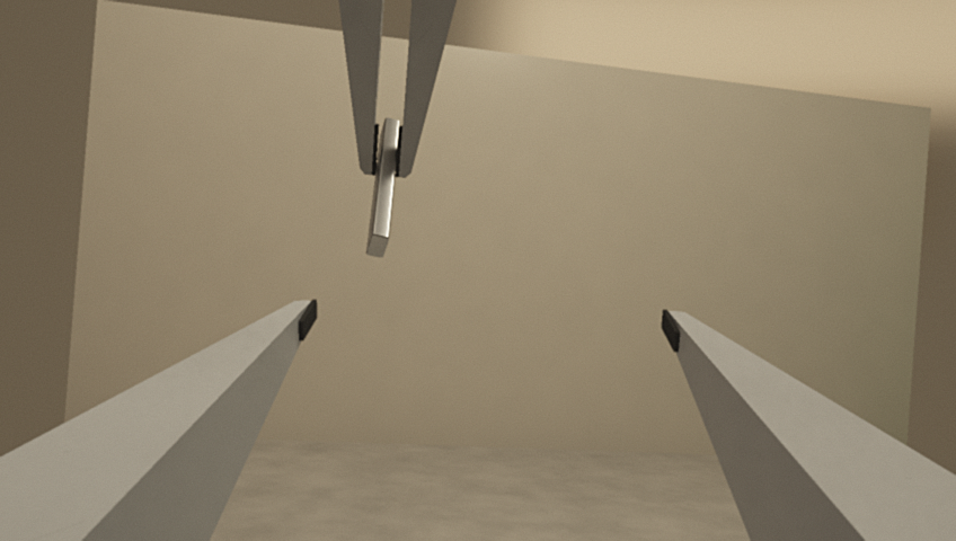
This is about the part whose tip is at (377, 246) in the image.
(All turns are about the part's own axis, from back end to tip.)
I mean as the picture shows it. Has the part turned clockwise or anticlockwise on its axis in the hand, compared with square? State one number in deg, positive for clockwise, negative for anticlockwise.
11

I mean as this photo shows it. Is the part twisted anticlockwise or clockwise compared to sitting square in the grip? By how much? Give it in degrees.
clockwise, 11 degrees
